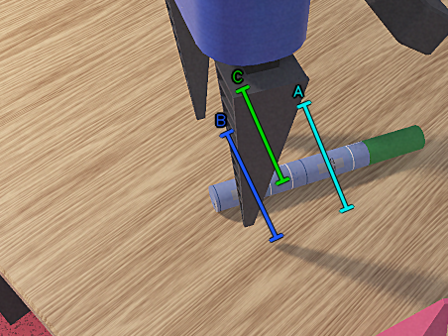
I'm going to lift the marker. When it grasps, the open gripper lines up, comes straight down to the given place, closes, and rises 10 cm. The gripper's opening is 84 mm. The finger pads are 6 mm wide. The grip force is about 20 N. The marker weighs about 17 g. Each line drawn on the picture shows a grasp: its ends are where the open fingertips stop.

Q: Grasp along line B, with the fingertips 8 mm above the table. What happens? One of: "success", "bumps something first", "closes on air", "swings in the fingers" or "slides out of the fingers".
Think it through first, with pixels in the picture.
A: Open fingertips: (226, 133) and (276, 237)
Way in: clear.
The fingers overlap it by 8 mm from their tips.
Width at the pads: 15 mm
Once gripped, the pads press on it head-on.
Weight: about 17 g
Center of mass: (321, 166), 45 mm horizontally from the middle of where it's gripped
The pads can hold that.
Answer: success
